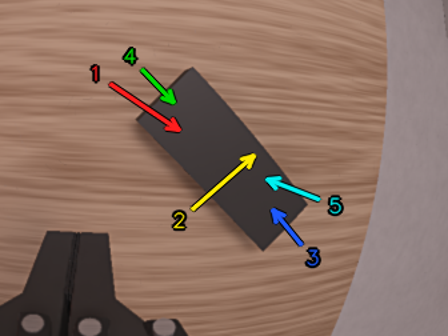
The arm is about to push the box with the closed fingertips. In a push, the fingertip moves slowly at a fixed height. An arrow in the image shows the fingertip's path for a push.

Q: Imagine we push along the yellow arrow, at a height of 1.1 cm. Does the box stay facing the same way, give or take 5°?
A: No
